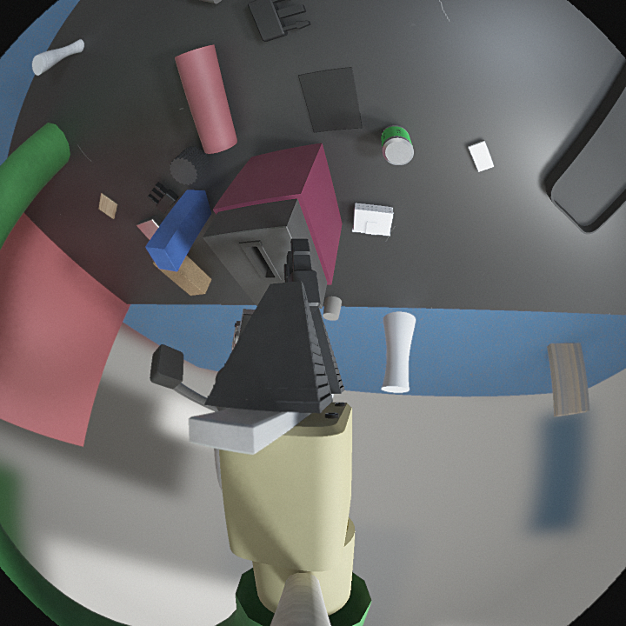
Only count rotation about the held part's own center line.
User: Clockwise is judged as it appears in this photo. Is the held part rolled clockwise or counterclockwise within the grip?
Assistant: clockwise

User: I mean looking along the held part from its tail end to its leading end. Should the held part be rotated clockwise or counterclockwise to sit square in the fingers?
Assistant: counterclockwise

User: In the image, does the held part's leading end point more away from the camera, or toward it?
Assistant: away
